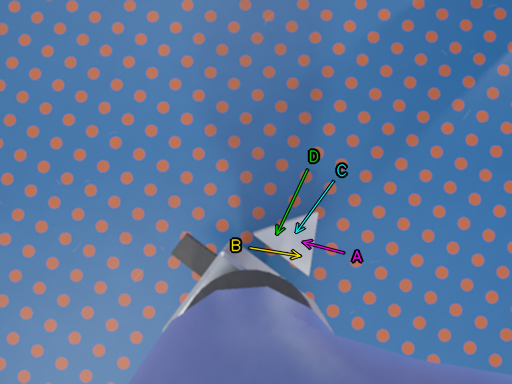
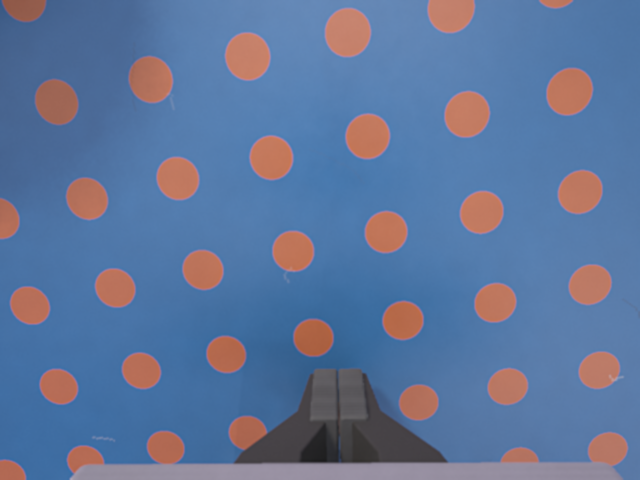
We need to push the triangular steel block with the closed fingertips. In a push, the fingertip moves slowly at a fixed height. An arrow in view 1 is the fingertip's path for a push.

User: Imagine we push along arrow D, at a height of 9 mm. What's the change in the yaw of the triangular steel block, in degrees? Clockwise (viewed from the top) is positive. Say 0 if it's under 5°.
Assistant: -24

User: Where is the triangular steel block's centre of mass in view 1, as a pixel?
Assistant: [291, 239]
